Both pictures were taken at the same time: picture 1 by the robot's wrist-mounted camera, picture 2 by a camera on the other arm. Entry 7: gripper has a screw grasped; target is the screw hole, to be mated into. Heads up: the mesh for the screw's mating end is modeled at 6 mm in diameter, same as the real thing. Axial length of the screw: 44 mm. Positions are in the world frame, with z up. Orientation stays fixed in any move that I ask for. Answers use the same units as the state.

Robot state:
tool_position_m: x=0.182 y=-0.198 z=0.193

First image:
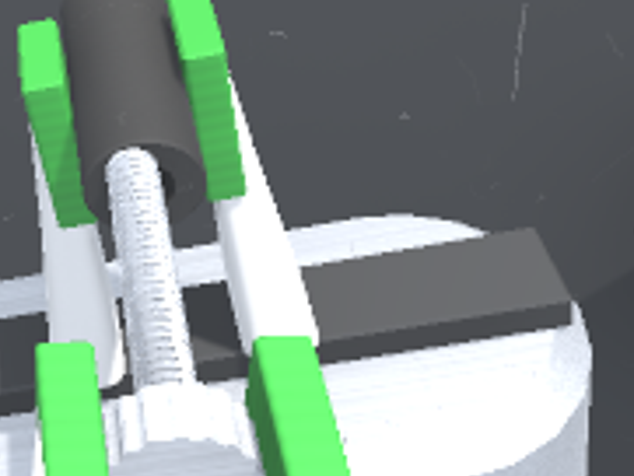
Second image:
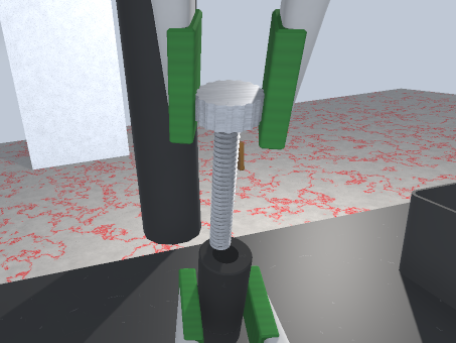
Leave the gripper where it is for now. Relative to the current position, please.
x=0.000 y=0.000 z=0.000
